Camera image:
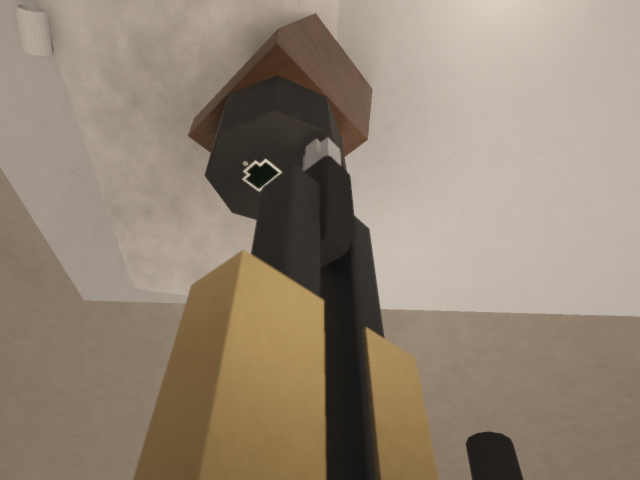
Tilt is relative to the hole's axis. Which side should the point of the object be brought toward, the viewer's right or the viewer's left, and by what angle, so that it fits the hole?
The viewer's left, 2.7°

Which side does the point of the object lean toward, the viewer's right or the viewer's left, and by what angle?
The viewer's right, 2.7°

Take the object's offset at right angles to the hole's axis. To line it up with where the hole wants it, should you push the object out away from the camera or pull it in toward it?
Push out

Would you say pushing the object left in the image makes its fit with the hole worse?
No

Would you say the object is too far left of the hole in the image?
No
